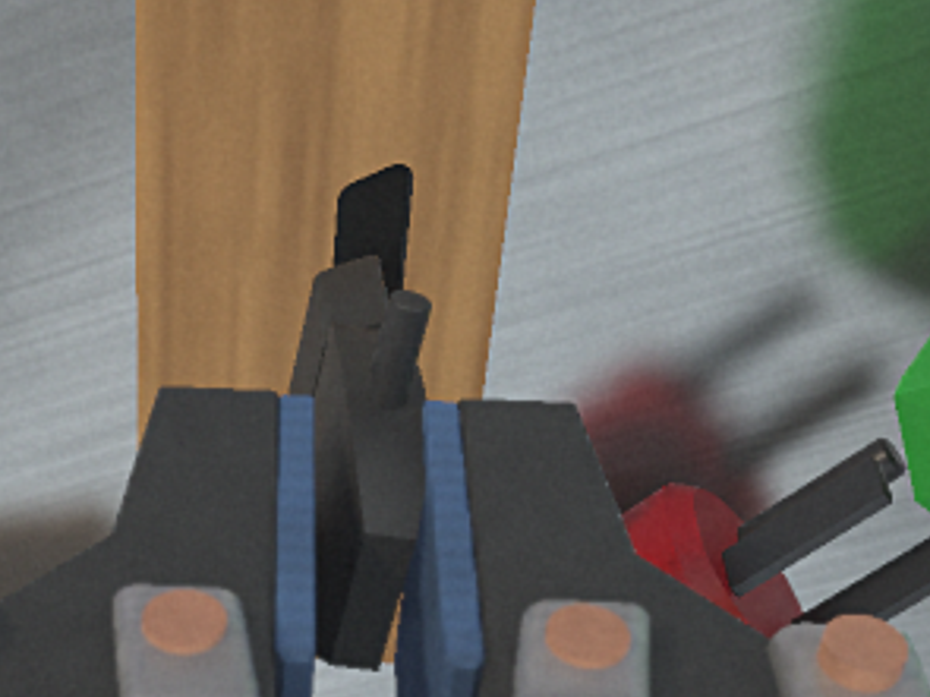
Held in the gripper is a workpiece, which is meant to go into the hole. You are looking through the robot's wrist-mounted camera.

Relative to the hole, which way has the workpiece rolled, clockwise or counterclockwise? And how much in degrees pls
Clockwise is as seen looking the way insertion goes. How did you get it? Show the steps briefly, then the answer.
Across its tip, its midline runs from (301, 331) to (356, 340)
Matched to the hole, that would run from (301, 335) to (356, 336)
So it's rolled about 9° clockwise
So: 9° clockwise
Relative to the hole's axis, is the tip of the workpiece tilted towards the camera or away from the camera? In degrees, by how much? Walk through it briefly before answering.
Tip at (329, 336)
30 mm back along its center line: (363, 548)
If it were straight, that would be at (320, 572)
The difference has a component of 23.3 px towards the camera
At about 11.86 px/mm, that's 23.3 / 11.86 = 2.0 mm
Its tail end leans asin(2.0 / 30) = 4° that way, so its tip points away from the camera
So: 4° away
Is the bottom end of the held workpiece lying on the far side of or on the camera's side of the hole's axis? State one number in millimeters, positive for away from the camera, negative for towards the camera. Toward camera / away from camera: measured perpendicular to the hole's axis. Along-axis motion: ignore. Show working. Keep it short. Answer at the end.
Tip at (329, 336), hole at (370, 251)
Gap along the axis ≈ 22.0 mm
Pushed straight in, it lands at (333, 205)
Its miss has a component of 45.6 px towards the camera
Scale that way ≈ 10.08 px/mm
Offset = 45.6 / 10.08 = 4.5 mm
So: -4.5
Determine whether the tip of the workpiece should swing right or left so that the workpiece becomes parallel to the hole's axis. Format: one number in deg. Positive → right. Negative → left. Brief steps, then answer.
Tip at (329, 336)
30 mm back along its center line: (363, 548)
If it were straight, that would be at (320, 572)
The difference has a component of 42.5 px right
At about 15.09 px/mm, that's 42.5 / 15.09 = 2.8 mm
Its tail end leans asin(2.8 / 30) = 5° that way, so its tip points left
So: 5
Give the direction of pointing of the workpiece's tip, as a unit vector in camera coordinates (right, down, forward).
[-0.06, -0.57, 0.82]
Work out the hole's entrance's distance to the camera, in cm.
17.0 cm
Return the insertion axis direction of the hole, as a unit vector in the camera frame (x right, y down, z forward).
[0.03, -0.62, 0.78]
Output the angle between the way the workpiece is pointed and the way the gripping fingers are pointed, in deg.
8
